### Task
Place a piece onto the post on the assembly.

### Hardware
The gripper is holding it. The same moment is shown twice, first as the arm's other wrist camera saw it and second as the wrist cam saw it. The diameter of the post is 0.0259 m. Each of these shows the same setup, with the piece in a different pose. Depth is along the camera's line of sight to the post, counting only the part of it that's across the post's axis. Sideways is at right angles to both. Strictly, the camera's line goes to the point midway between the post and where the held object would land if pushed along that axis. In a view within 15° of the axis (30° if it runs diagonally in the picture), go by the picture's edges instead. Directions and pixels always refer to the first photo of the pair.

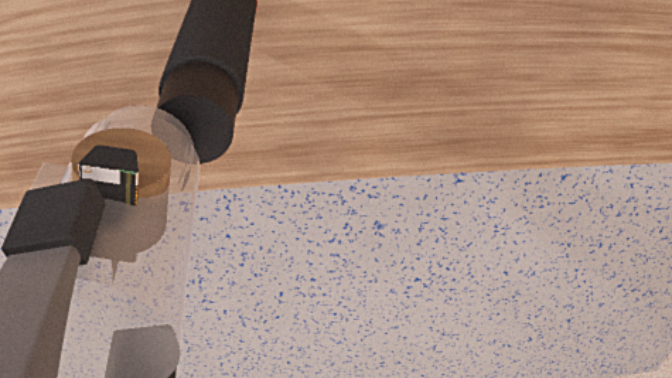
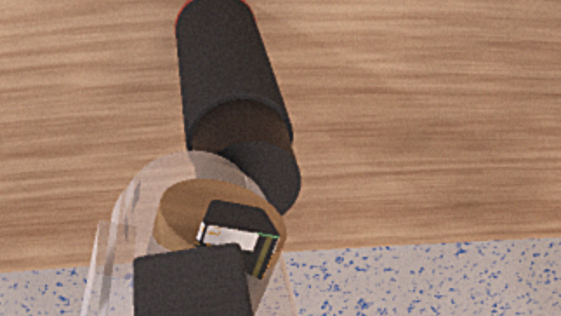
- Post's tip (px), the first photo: (191, 131)
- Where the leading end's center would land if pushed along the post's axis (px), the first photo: (147, 140)

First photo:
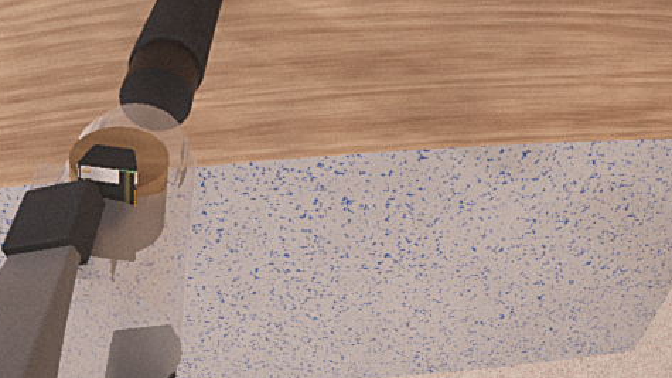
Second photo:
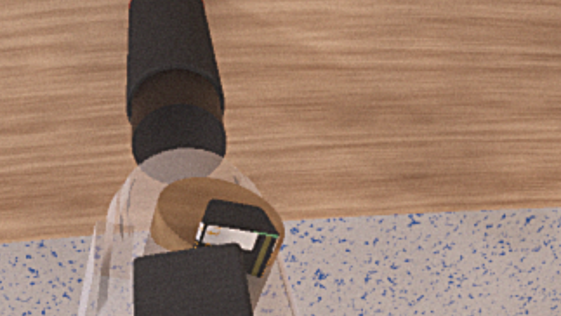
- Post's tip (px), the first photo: (155, 100)
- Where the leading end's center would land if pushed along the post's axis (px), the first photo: (155, 100)

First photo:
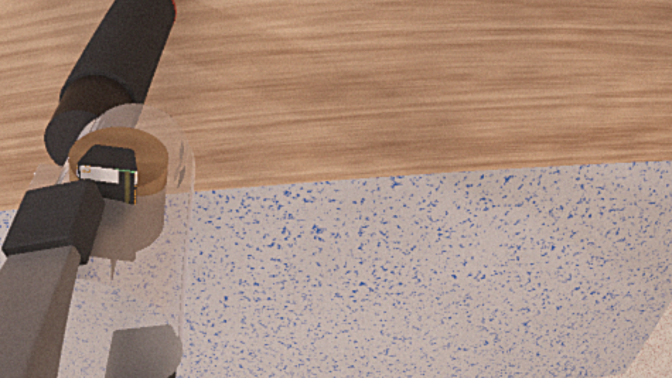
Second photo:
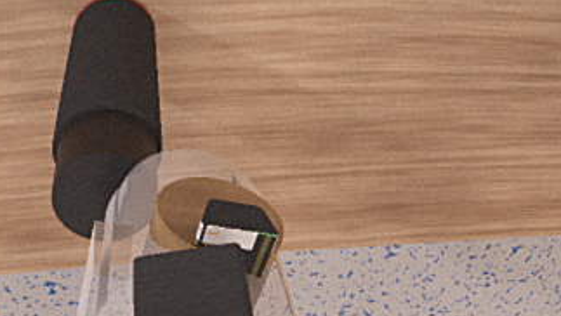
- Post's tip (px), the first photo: (82, 145)
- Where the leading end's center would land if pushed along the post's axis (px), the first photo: (139, 145)

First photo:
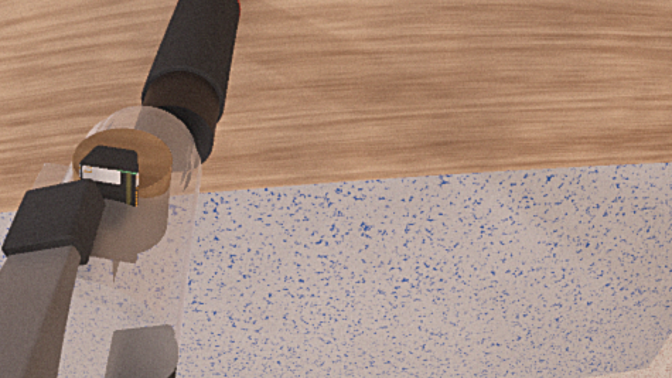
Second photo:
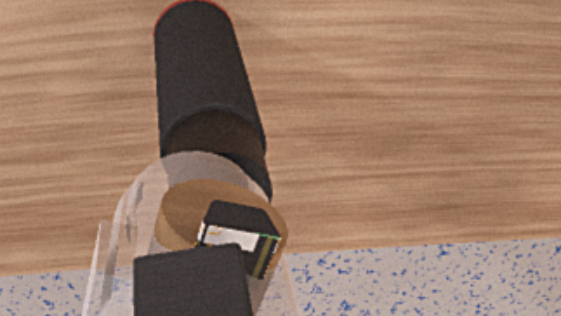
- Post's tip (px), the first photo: (172, 140)
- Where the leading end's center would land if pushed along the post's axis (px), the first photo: (149, 139)

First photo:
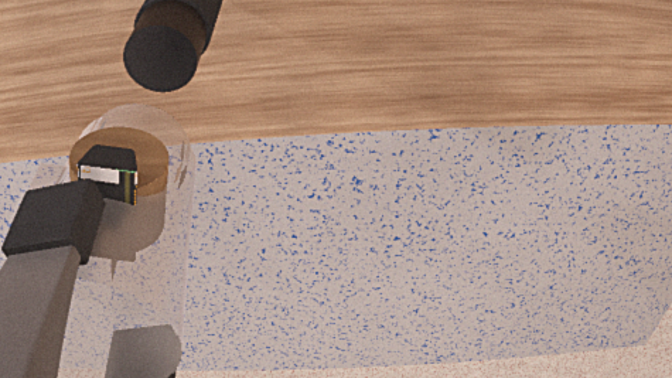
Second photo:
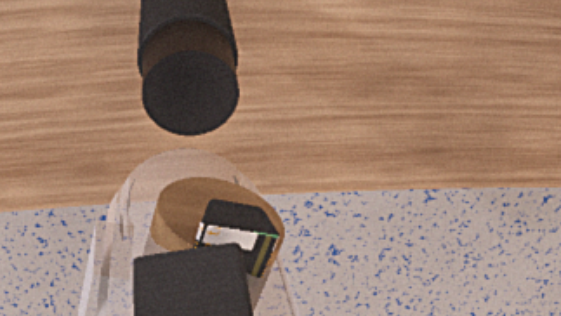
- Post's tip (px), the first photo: (159, 59)
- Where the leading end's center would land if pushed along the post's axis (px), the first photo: (159, 94)

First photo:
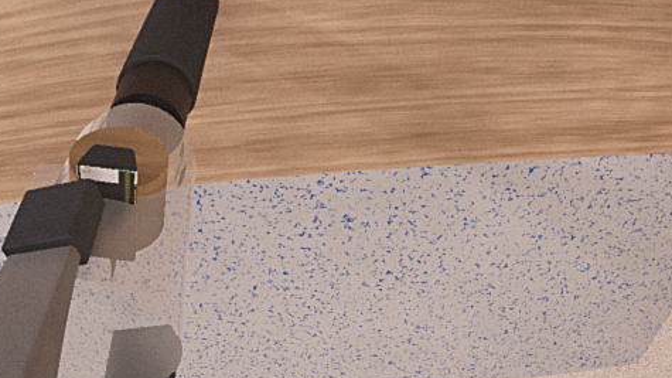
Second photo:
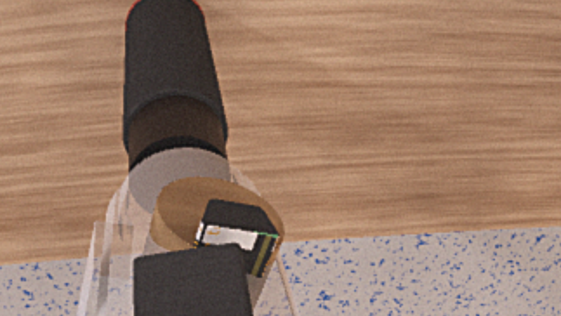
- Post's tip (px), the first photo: (144, 127)
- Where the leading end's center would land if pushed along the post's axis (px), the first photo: (145, 126)
